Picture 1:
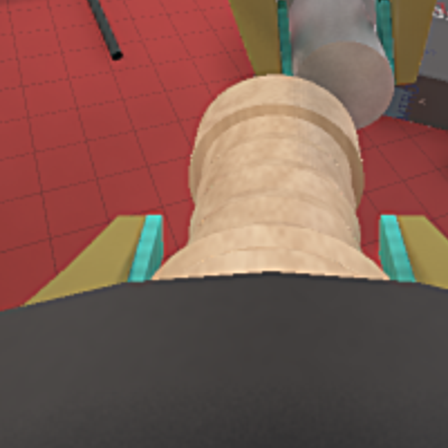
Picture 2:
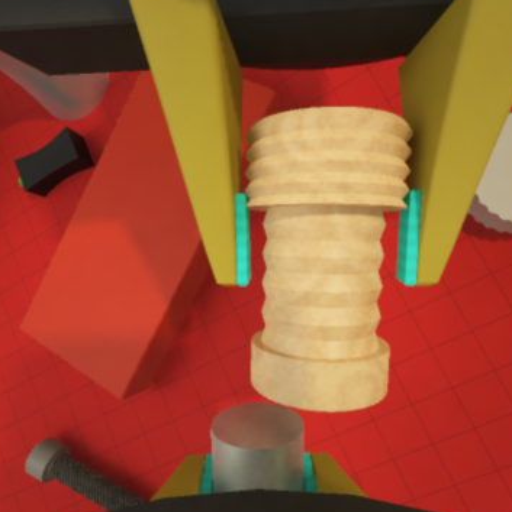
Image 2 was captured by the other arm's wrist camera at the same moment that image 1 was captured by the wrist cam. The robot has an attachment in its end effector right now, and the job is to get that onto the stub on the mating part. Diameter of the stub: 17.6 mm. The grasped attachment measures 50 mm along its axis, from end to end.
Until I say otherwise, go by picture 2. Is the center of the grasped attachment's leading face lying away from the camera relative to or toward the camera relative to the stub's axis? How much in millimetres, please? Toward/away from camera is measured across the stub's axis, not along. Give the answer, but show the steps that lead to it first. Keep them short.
Picture 2: leading end at (317, 381), stub at (257, 423)
Picture 1: leading end at (276, 146), stub at (344, 87)
Let g be the gap along the axis, d the offset away from picture 2's camera, and s the offset to the right in picture 2
s ≈ 11.9 mm
In picture 2 it looks 7.8 mm out along the axis: 0.88 g + 0.47 d - 0.04 s = 7.8
In picture 1 it looks 7.1 mm out along the axis: 0.5 g + 0.84 d - 0.21 s = 7.1
Solving: g = 4.8 mm, d = 8.5 mm
Answer: Away, 8.5 mm
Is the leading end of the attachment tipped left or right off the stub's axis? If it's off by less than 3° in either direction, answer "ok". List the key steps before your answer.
Leading end at (317, 381)
50 mm back along its center line: (325, 133)
If it were straight, that would be at (318, 132)
The difference has a component of 8.2 px right
At about 5.28 px/mm, that's 8.2 / 5.28 = 1.6 mm
Its back end leans asin(1.6 / 50) = 2° that way, so its leading end points left
Answer: ok
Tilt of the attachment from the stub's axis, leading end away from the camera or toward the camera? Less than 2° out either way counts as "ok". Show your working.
Leading end at (317, 381)
50 mm back along its center line: (325, 133)
If it were straight, that would be at (318, 132)
The difference has a component of 1.1 px away from the camera
At about 1.33 px/mm, that's 1.1 / 1.33 = 0.8 mm
Its back end leans asin(0.8 / 50) = 1° that way, so its leading end points toward the camera
Answer: ok
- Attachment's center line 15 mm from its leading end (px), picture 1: (275, 209)
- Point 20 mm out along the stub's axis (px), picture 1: (361, 157)
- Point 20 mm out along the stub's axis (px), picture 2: (255, 321)
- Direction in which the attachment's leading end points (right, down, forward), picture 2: [-0.01, 0.99, 0.12]
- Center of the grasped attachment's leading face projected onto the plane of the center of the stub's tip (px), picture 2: (317, 404)
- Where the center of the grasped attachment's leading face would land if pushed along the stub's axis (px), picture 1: (276, 129)
